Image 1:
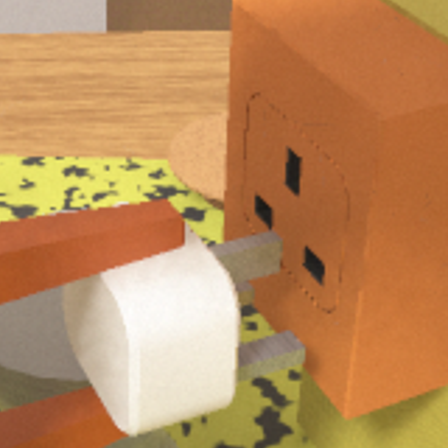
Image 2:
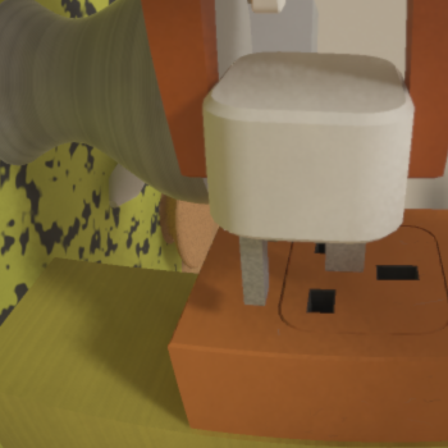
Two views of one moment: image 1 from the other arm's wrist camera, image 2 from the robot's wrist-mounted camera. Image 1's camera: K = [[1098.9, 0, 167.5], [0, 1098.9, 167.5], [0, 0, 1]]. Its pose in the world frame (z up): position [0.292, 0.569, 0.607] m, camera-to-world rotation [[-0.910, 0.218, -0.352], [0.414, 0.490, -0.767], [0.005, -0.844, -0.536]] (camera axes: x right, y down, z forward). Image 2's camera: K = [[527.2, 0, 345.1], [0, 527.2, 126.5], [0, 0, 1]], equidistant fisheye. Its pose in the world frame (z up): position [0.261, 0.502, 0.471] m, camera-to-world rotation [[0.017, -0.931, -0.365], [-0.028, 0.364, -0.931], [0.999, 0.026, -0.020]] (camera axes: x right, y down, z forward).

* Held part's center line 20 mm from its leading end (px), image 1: [190, 302]
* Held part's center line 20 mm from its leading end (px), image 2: [309, 183]
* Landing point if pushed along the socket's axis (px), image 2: [309, 294]
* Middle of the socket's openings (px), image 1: [290, 201]

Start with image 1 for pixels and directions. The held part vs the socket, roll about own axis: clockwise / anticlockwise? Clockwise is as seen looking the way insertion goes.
Anticlockwise

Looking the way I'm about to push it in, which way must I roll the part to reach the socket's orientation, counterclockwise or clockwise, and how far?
Clockwise, 2°.
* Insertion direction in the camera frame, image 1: [0.91, -0.22, 0.35]
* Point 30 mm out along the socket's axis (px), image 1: [163, 235]
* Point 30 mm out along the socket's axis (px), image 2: [370, 155]
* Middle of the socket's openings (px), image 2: [365, 271]
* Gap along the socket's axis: 7.9 mm
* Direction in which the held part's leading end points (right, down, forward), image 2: [-0.04, 0.93, 0.37]
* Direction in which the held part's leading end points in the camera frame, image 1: [0.91, -0.20, 0.37]
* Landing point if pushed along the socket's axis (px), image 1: [308, 270]
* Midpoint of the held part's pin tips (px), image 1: [275, 279]

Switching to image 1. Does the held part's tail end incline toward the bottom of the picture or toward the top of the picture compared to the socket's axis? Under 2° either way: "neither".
neither
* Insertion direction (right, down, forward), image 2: [-0.02, 0.93, 0.36]
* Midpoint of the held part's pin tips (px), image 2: [308, 266]

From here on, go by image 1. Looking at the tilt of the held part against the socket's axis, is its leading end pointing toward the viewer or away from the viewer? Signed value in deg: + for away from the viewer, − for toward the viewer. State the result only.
1
